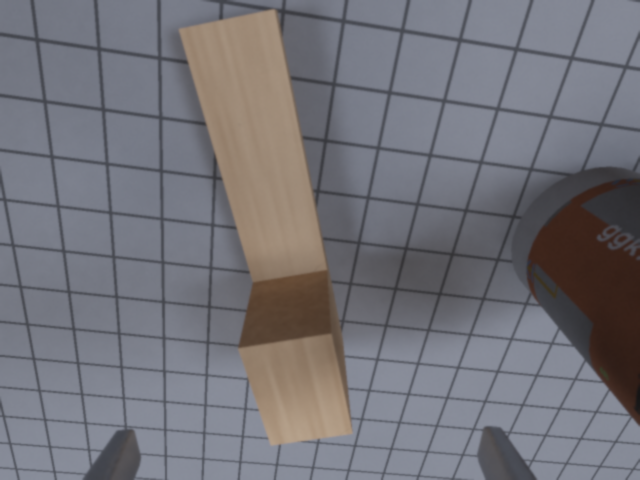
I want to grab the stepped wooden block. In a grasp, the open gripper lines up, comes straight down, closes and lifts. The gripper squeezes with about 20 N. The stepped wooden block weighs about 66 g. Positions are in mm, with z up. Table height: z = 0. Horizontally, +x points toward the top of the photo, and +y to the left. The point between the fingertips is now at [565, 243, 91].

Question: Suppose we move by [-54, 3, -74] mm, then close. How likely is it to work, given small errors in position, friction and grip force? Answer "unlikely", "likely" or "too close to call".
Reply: unlikely
